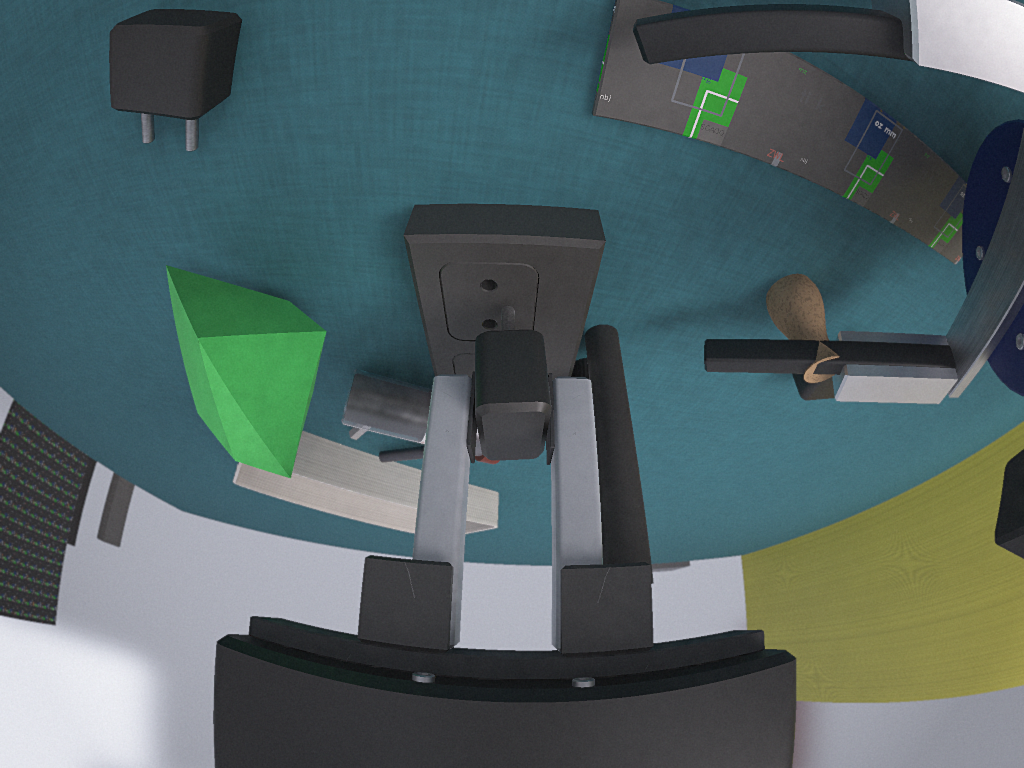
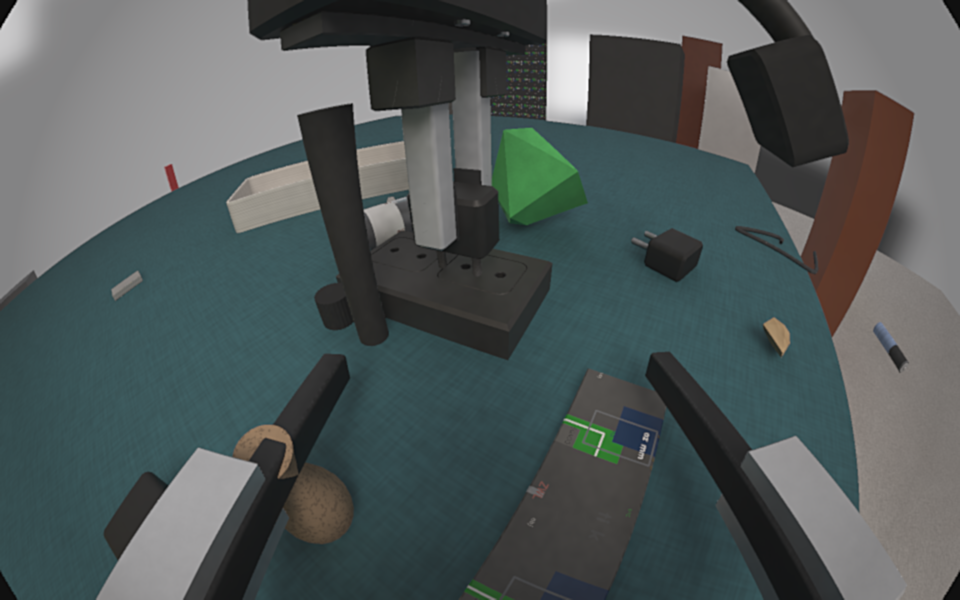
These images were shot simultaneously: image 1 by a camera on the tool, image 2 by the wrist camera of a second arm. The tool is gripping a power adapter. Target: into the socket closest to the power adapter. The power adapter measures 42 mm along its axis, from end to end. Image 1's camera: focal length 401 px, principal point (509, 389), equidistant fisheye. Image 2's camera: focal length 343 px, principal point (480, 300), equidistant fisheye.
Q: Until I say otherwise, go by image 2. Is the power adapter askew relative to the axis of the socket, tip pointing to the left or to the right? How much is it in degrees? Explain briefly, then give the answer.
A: Tip at (459, 270)
10 mm back along its center line: (457, 253)
If it were straight, that would be at (458, 252)
The difference has a component of 0.7 px to the left
At about 2.12 px/mm, that's 0.7 / 2.12 = 0.3 mm
Its rear end leans asin(0.3 / 10) = 2° that way, so its tip points to the right
=> 2° right
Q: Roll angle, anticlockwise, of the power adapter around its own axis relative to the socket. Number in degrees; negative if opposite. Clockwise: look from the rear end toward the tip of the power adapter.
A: 1
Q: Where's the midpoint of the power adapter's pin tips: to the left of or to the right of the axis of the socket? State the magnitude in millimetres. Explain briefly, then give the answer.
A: Tip at (459, 270), socket at (482, 270)
Gap along the axis ≈ 1.2 mm
Pushed straight in, it lands at (459, 272)
Its miss has a component of 22.9 px to the left
Scale that way ≈ 2.04 px/mm
Offset = 22.9 / 2.04 = 11.2 mm
=> 11.2 mm left
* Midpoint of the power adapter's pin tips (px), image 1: (507, 327)
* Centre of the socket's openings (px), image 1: (489, 306)
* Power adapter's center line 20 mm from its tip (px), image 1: (510, 375)
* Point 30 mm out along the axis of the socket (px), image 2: (481, 214)
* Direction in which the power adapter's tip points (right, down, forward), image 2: [0.05, 0.76, 0.64]
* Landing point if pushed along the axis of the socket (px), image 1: (507, 324)
